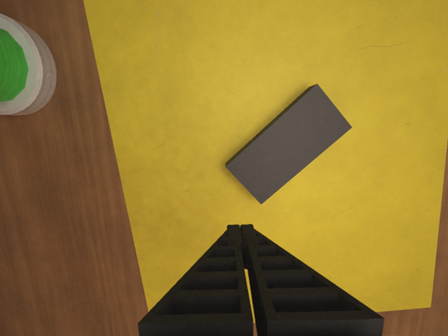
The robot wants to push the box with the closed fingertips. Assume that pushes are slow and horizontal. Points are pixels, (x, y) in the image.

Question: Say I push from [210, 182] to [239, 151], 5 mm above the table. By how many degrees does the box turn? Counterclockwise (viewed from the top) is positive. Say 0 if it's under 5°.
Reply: -14
